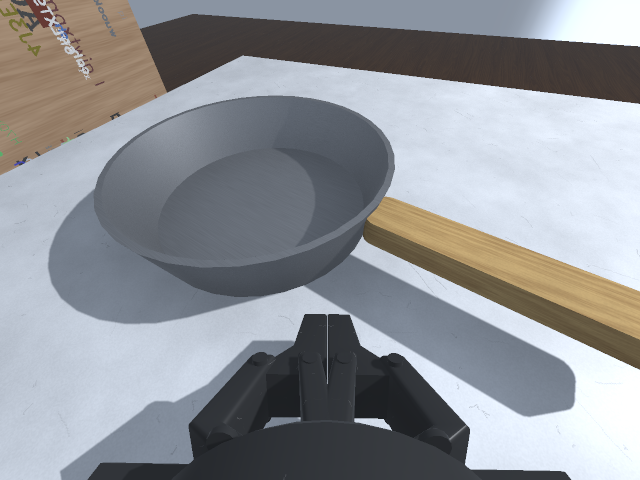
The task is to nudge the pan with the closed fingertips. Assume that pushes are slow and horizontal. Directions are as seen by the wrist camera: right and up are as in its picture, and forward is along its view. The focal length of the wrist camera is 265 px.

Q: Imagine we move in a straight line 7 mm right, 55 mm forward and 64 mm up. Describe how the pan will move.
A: It slides, and turns counterclockwise by about 25° (seen from above).

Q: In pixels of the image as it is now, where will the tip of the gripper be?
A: (336, 198)
